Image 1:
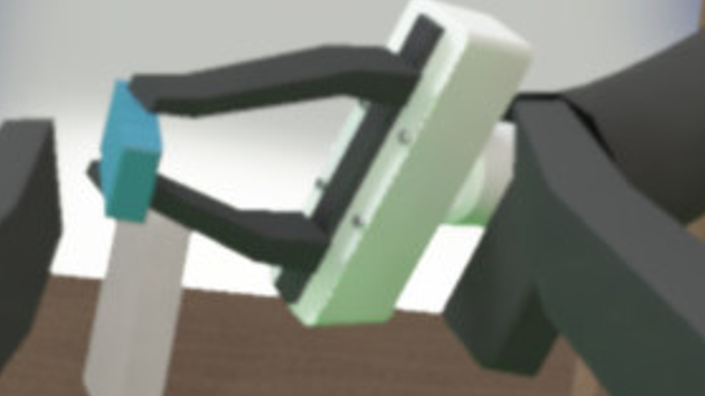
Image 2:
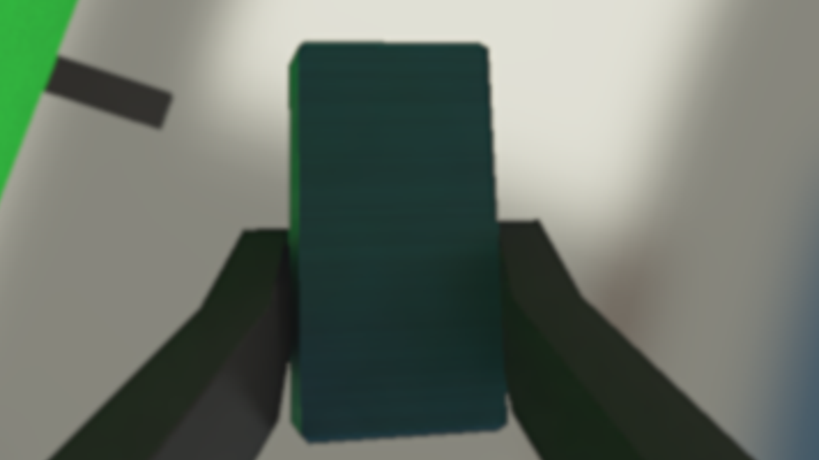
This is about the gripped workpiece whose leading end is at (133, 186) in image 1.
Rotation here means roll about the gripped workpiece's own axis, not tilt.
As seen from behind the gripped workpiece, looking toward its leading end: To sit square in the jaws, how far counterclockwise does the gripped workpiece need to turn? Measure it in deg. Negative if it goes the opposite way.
12
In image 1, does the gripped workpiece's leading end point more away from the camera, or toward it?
toward
